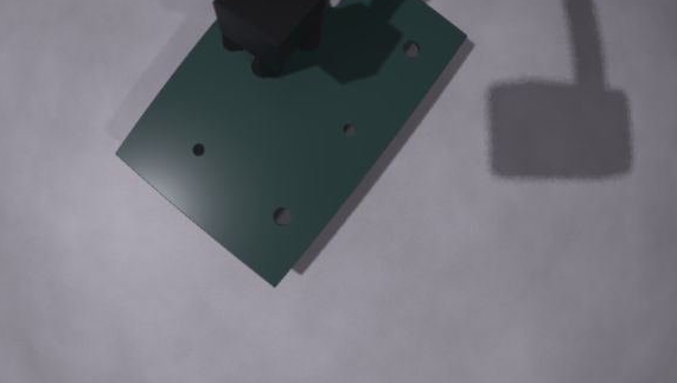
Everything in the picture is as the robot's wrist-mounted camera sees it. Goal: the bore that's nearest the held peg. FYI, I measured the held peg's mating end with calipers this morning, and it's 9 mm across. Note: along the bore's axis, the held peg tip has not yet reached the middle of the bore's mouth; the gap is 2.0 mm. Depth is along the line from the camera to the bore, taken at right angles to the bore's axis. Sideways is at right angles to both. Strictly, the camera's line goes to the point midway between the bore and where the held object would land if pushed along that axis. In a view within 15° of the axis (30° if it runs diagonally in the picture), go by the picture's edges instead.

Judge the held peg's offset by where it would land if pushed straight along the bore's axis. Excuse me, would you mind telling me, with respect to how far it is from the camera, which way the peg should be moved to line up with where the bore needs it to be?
Farther from the camera
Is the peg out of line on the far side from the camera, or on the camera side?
On the camera side, 1.9 mm.
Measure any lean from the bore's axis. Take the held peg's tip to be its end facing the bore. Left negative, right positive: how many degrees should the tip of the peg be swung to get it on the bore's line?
7°
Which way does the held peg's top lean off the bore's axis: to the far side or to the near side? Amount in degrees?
0 degrees
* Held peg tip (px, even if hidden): [270, 66]
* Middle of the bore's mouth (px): [263, 65]
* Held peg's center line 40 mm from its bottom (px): [270, 19]
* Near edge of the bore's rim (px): [268, 76]
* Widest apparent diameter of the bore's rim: 25 px
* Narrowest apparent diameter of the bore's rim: 24 px
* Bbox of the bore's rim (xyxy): [251, 53, 276, 78]
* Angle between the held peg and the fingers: 35 degrees
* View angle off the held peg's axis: 19 degrees
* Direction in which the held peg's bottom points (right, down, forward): [0.00, 0.07, 1.00]
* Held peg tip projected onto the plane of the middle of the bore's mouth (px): [271, 67]
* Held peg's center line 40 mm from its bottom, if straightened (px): [253, 27]
